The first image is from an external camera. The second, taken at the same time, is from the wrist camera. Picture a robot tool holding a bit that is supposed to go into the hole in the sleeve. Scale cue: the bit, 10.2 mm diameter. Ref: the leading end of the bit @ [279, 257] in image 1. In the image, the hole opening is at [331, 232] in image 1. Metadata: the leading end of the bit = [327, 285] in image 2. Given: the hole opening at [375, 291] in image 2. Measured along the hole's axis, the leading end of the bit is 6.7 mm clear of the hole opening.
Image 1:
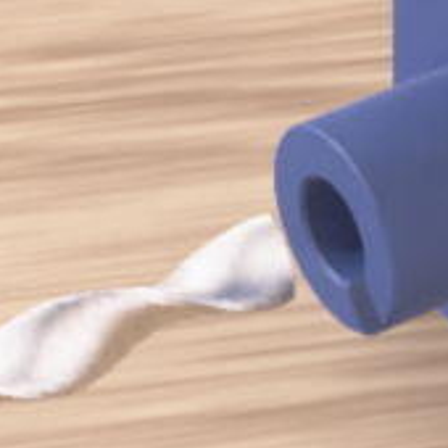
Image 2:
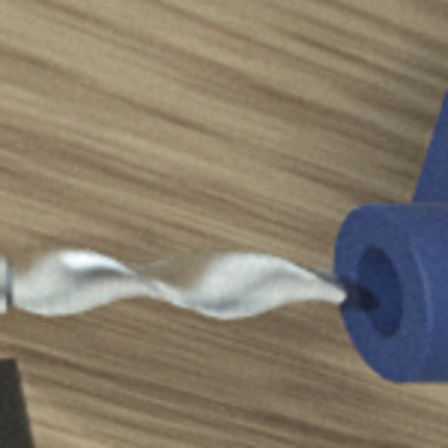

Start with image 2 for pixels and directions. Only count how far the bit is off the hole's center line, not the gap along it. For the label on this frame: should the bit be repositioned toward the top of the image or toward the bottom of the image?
Bottom

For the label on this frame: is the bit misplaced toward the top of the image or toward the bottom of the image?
Top

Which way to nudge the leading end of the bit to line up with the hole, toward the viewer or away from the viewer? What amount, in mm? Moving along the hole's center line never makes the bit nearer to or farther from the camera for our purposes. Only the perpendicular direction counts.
0.4 mm toward

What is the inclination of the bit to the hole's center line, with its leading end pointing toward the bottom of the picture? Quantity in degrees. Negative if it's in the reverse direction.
1

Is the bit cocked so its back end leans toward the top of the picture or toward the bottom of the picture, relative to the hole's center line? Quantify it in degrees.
1° up

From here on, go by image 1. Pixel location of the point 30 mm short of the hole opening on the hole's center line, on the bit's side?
[96, 327]

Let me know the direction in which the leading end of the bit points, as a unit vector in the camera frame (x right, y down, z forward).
[0.82, -0.39, 0.42]

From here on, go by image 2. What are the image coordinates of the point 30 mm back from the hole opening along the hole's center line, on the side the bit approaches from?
[170, 291]

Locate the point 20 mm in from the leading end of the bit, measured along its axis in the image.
[190, 282]

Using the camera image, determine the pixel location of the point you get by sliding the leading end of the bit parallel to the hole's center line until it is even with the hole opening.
[373, 285]

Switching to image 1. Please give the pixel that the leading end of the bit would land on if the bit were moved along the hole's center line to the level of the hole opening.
[330, 237]
